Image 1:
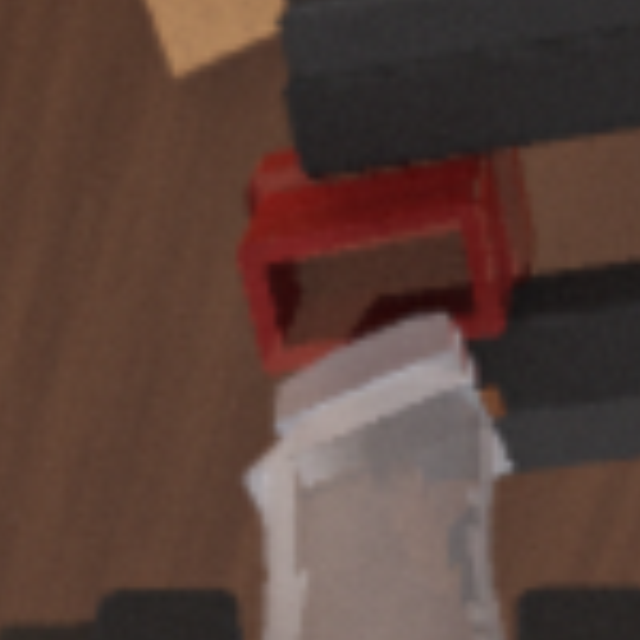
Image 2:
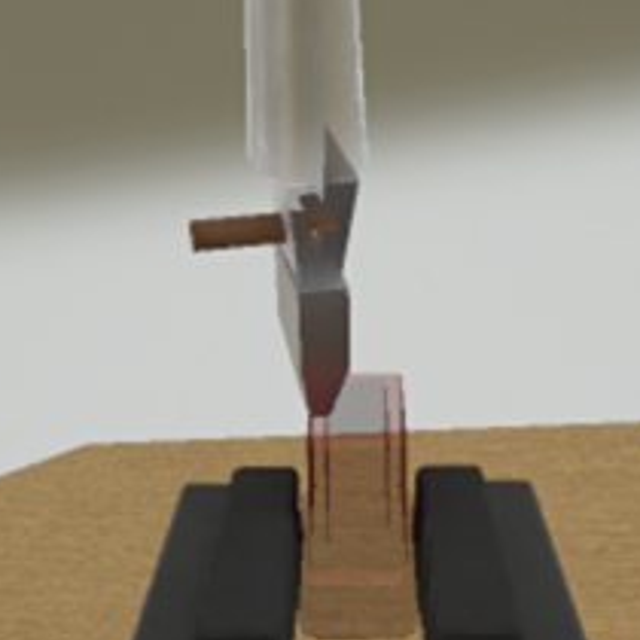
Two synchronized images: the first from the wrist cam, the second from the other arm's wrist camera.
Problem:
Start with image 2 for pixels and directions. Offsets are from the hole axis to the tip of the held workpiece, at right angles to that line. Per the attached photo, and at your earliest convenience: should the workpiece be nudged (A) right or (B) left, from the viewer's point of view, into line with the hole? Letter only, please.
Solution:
A

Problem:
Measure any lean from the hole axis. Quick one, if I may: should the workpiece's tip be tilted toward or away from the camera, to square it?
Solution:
Toward

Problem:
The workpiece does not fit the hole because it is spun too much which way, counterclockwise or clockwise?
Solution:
counterclockwise
